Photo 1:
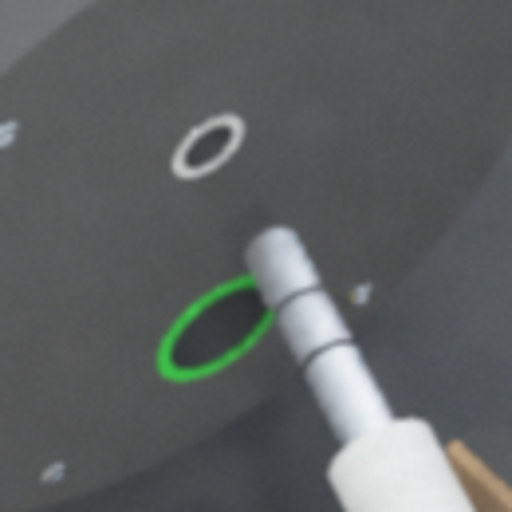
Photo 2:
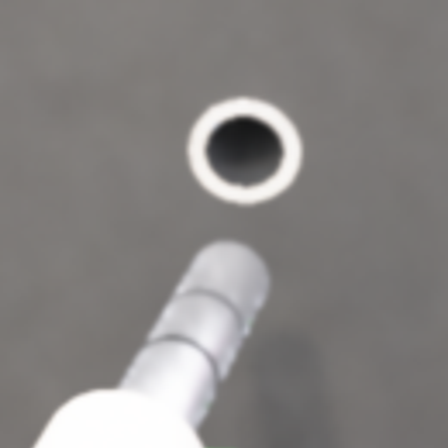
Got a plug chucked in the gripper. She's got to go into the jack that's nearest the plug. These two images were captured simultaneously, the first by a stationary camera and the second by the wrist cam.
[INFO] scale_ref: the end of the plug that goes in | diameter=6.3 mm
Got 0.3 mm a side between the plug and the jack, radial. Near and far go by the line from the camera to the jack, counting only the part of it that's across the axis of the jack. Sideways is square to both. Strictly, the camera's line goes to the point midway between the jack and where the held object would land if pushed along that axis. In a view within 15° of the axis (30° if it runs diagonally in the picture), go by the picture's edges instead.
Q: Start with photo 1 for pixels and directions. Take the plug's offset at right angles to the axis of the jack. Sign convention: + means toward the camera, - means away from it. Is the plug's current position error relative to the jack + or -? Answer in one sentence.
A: The error is -.

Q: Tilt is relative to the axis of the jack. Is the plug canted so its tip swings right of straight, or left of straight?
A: Right

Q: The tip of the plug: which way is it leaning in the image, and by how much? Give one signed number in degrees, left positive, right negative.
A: -9°

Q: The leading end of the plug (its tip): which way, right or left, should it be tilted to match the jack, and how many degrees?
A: Left, 9°
